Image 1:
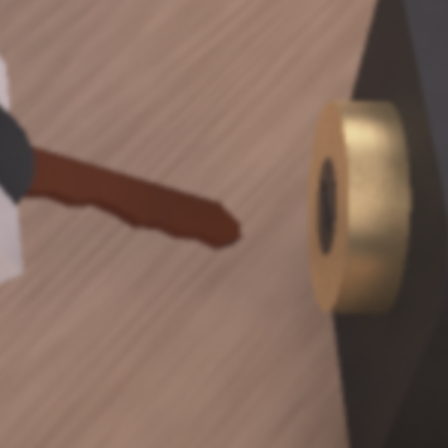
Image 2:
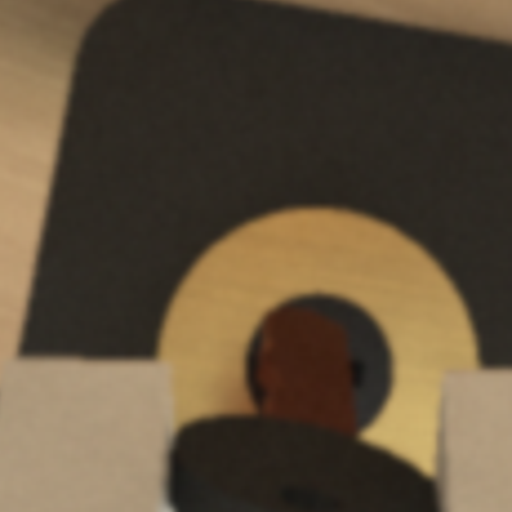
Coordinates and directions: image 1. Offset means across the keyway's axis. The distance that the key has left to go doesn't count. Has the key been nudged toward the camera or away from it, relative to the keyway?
Toward it

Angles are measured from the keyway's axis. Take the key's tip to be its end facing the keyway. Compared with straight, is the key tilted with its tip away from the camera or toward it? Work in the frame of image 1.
It's tilted with its tip away from the camera.

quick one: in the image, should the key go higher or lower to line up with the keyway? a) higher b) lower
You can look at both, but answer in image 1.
a

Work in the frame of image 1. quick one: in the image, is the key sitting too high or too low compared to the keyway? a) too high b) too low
b

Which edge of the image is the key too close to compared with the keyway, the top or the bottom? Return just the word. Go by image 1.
bottom

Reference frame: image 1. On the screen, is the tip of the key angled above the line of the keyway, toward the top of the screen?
No

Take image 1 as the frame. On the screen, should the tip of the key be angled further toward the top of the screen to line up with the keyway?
Yes
